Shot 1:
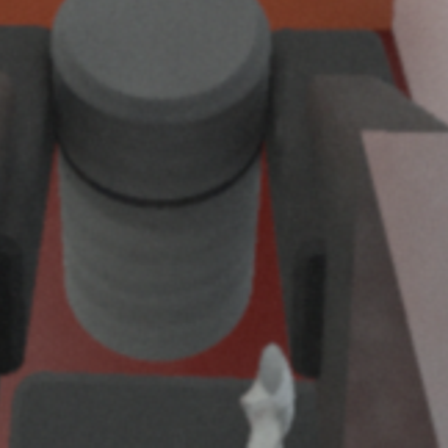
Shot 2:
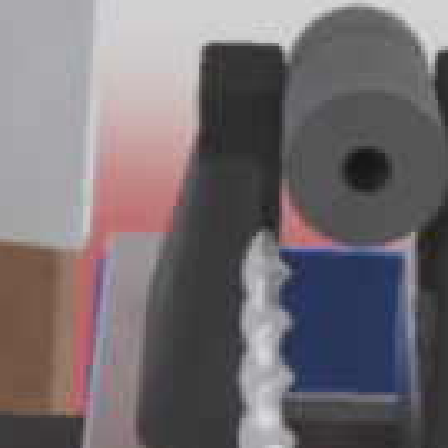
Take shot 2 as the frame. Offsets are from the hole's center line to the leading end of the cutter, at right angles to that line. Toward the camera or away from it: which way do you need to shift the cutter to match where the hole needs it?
Toward
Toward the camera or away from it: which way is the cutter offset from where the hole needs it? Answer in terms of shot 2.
Away
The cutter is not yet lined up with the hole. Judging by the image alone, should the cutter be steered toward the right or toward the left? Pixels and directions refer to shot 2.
Toward the right
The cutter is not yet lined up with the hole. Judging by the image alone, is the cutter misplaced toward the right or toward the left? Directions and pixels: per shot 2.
Toward the left
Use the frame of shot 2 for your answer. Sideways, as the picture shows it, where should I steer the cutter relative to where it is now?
Further right
